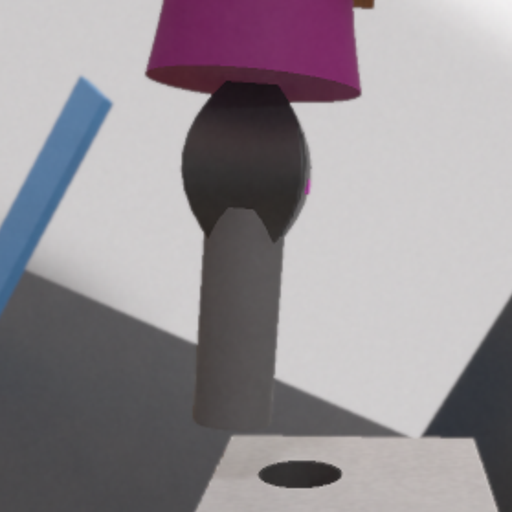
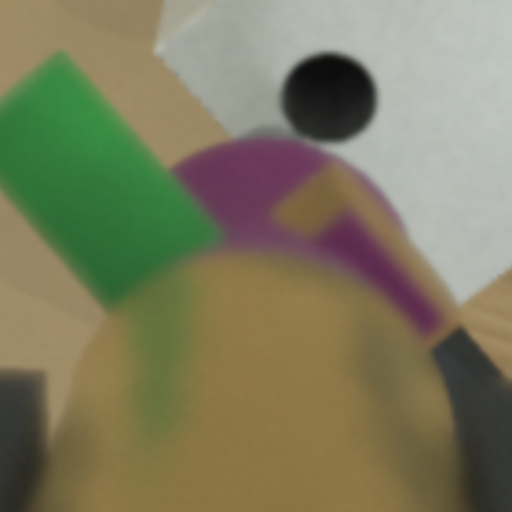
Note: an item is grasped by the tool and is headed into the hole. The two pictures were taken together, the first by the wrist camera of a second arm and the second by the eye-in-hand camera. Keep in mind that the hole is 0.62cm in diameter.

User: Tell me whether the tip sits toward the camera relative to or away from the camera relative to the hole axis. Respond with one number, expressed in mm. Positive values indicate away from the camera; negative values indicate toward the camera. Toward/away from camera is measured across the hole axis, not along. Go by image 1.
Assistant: +0.4
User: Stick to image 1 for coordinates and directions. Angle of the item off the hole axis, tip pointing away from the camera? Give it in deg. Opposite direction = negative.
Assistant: -5
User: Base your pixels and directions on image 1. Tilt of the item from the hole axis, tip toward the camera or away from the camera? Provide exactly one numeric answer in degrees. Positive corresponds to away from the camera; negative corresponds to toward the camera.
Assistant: -5
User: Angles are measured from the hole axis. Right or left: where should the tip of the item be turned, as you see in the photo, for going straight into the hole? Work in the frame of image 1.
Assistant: right
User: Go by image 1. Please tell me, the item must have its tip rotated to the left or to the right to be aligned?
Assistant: To the right.
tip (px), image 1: (231, 422)
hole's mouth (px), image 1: (300, 473)
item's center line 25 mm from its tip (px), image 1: (254, 87)
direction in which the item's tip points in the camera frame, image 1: [-0.08, 0.99, 0.12]
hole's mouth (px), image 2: (329, 98)
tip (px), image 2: (270, 169)
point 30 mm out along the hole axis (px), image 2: (343, 287)
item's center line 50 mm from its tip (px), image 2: (254, 478)
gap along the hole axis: 4.1 mm
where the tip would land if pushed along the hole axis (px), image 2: (271, 148)
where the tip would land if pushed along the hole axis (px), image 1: (233, 473)
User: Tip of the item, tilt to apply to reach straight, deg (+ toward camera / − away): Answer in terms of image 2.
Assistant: 7°
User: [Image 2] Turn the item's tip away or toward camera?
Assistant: toward
